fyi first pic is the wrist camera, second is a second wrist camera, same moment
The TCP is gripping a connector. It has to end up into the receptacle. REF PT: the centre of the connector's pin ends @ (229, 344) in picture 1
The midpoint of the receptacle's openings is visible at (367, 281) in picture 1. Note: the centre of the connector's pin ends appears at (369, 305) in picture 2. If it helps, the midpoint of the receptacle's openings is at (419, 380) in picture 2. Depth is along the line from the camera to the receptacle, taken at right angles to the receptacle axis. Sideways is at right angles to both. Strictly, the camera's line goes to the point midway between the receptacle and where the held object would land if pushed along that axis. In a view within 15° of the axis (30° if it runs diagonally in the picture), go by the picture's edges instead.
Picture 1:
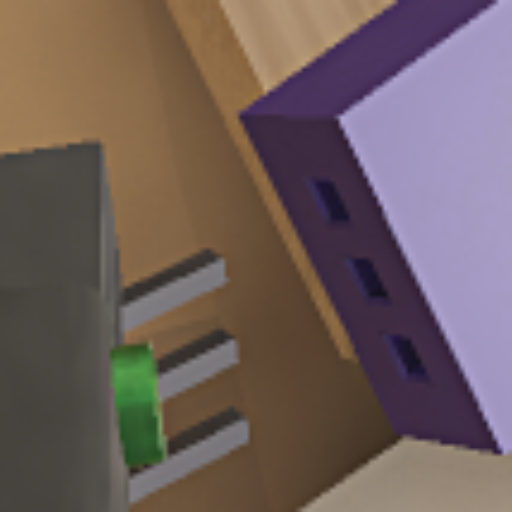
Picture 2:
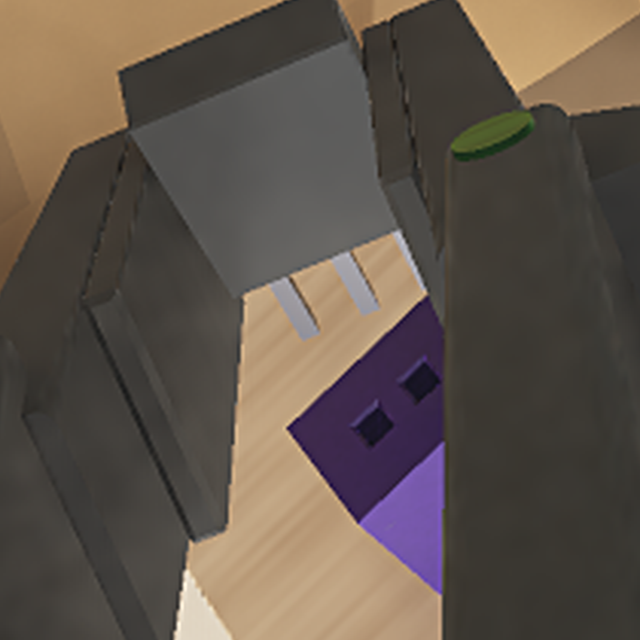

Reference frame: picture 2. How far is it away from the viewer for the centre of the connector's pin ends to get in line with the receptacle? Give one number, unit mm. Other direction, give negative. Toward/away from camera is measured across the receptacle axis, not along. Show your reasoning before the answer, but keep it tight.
Picture 2: tip at (369, 305), receptacle at (419, 380)
Picture 1: tip at (229, 344), receptacle at (367, 281)
Let g be the gap along the axis, d the offset away from picture 2's camera, and s the offset to the right in picture 2
s ≈ 1.3 mm
In picture 2 it looks 6.7 mm out along the axis: 0.59 g + 0.8 d - 0.01 s = 6.7
In picture 1 it looks 8.4 mm out along the axis: 0.91 g + 0.4 d - 0.13 s = 8.4
Solving: g = 8.5 mm, d = 2.1 mm
So: -2.1
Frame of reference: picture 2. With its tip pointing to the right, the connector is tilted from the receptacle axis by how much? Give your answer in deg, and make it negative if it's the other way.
-10
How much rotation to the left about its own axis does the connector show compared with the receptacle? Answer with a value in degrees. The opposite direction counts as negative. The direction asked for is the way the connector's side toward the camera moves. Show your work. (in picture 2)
Across its tip, its midline runs from (300, 333) to (438, 276)
Matched to the receptacle, that would run from (309, 350) to (428, 260)
So it's rolled about 19° to the left
So: 19
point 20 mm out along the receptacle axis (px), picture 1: (98, 487)
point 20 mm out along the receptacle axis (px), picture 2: (303, 262)
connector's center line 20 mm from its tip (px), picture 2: (281, 147)
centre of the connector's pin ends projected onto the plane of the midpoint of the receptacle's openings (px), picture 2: (416, 353)
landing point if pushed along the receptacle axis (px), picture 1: (339, 261)
